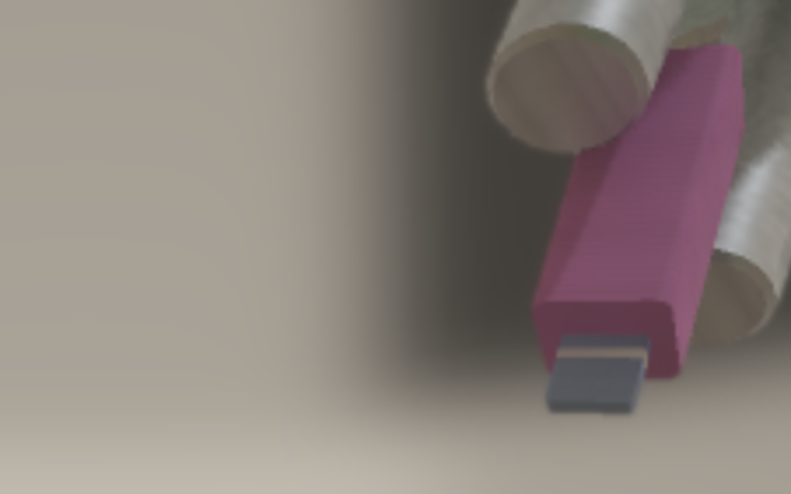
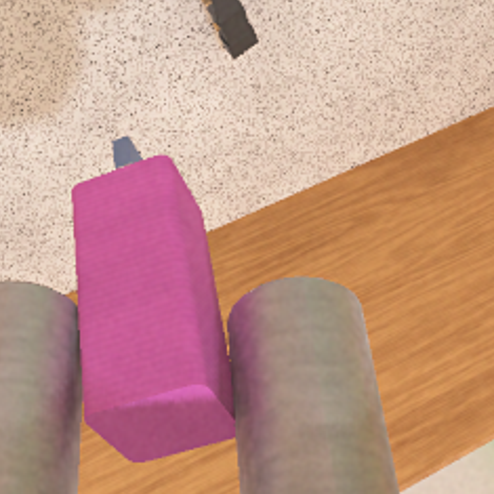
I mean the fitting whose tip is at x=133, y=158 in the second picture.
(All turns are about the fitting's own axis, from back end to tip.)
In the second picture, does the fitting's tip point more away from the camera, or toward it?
away
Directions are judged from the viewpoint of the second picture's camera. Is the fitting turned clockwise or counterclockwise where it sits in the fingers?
counterclockwise
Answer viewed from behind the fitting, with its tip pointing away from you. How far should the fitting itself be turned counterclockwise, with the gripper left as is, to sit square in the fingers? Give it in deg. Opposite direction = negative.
-22
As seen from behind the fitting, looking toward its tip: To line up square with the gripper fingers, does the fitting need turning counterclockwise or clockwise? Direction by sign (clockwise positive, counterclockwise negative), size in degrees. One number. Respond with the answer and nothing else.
22
